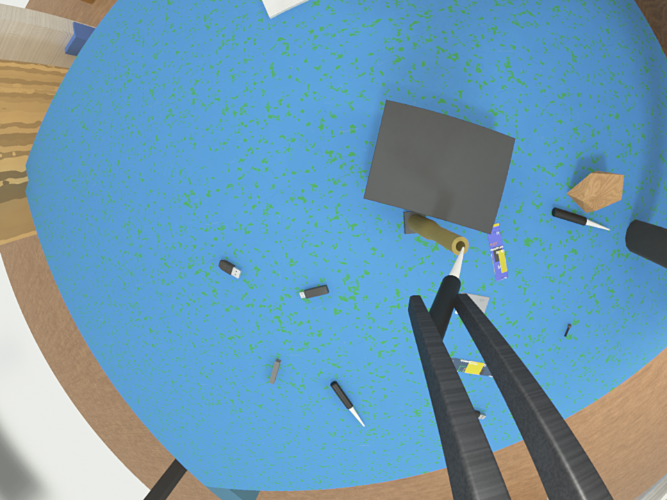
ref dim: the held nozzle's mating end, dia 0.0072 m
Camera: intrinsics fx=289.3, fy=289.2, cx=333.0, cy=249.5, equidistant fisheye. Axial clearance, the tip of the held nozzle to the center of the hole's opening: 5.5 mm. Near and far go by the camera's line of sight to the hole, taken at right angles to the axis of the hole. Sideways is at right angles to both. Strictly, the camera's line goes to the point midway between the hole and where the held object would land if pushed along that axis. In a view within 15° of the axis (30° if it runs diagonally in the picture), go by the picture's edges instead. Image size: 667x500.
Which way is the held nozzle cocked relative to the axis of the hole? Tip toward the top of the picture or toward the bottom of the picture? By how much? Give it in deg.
25 degrees up
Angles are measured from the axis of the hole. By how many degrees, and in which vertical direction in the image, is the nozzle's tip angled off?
25° up
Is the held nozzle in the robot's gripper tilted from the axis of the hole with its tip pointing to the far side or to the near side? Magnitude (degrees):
24 degrees to the far side
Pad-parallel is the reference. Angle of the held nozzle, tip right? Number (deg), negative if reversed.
31
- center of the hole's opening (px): (460, 246)
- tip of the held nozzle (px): (463, 247)
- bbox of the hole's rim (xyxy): [455, 240, 465, 251]
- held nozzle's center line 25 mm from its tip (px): (458, 263)
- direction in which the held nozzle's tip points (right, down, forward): [0.51, -0.42, 0.75]
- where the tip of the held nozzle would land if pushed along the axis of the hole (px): (460, 246)
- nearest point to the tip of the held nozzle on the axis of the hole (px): (463, 247)
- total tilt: 34 degrees
